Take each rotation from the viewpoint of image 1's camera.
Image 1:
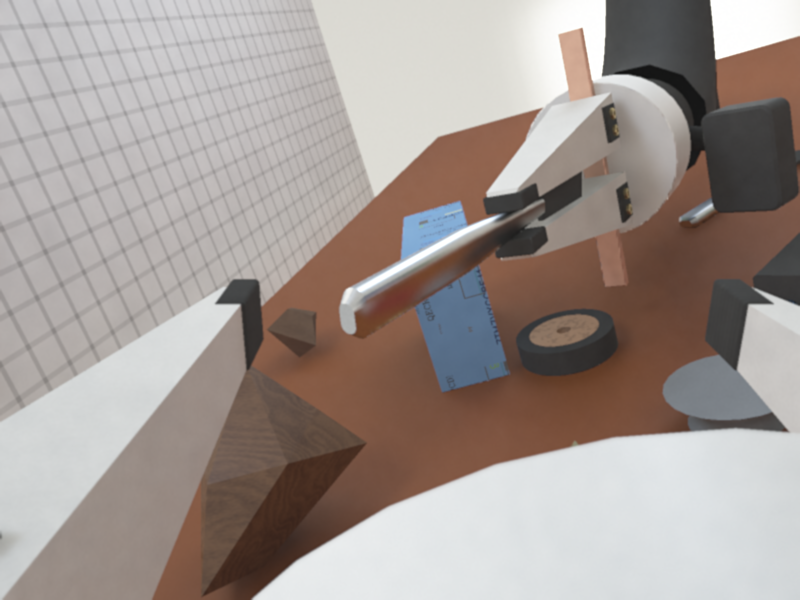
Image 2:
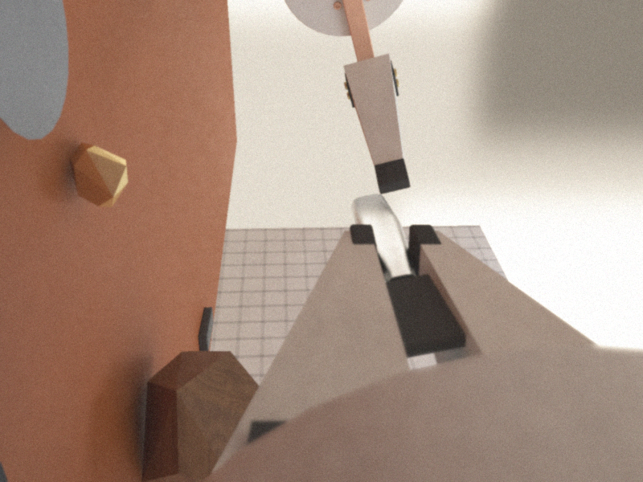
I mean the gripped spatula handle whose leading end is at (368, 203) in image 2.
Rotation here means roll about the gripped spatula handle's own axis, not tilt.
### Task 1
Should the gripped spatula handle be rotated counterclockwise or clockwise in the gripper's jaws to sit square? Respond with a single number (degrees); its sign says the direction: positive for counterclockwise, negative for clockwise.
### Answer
12
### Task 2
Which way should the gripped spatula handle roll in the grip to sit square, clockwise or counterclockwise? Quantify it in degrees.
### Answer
counterclockwise, 12°
